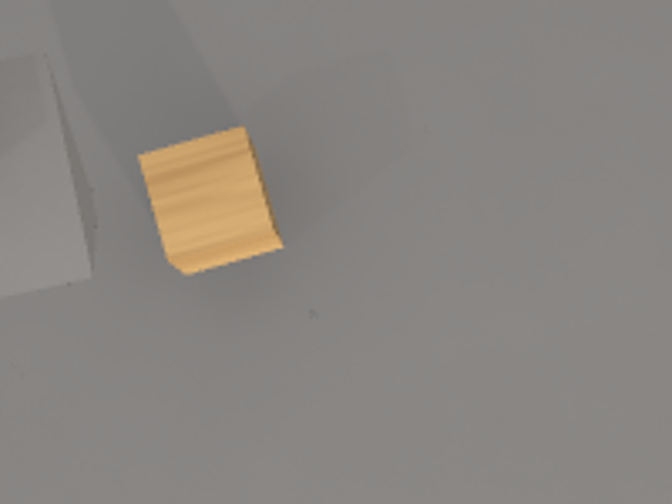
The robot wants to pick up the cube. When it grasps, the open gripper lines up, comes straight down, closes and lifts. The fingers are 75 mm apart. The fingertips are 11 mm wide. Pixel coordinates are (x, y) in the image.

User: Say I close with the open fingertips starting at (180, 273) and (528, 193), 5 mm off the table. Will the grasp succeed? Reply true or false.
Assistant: false
